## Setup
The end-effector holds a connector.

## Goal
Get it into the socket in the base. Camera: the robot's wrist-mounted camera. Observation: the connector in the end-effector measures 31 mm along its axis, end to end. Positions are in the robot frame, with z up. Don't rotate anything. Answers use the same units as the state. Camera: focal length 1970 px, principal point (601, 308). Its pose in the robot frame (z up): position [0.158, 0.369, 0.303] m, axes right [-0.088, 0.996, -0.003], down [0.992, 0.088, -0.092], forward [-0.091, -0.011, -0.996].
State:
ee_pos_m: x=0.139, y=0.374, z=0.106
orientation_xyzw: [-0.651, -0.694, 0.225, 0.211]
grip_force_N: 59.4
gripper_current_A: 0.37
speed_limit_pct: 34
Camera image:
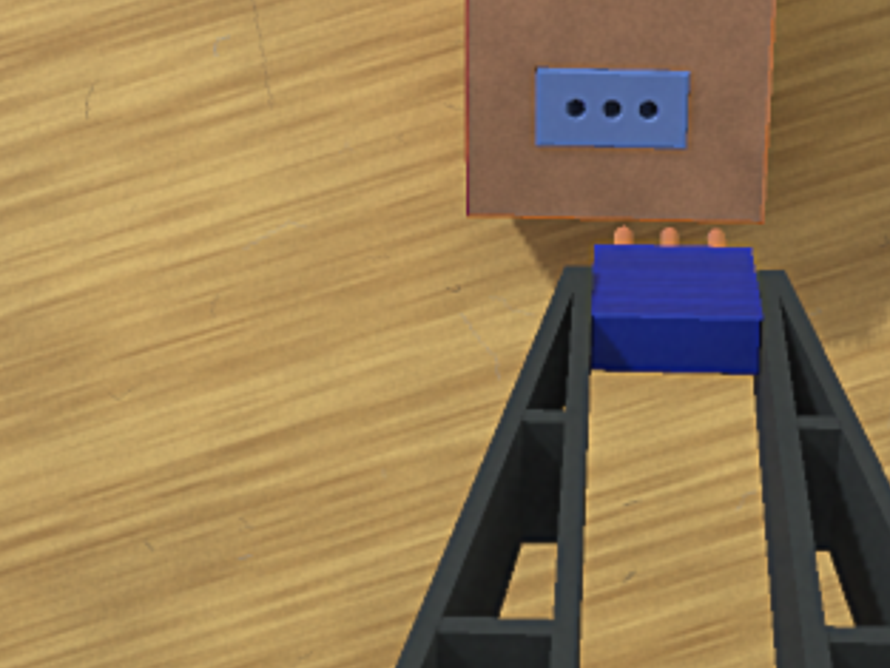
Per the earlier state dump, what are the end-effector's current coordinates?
x=0.139, y=0.374, z=0.106
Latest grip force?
59.4 N
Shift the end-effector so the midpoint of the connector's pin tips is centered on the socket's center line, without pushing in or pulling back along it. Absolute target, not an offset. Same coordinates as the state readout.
x=0.143, y=0.367, z=0.104
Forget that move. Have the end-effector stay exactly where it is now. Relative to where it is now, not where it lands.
x=0.000, y=0.000, z=0.000
